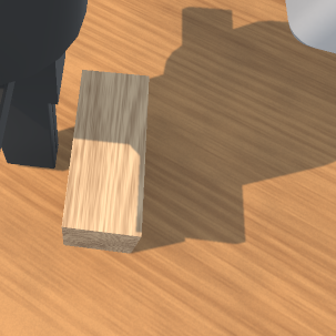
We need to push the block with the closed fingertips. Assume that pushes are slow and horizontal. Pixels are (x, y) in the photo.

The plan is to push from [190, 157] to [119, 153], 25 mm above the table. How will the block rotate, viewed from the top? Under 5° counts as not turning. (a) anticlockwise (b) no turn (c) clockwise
b
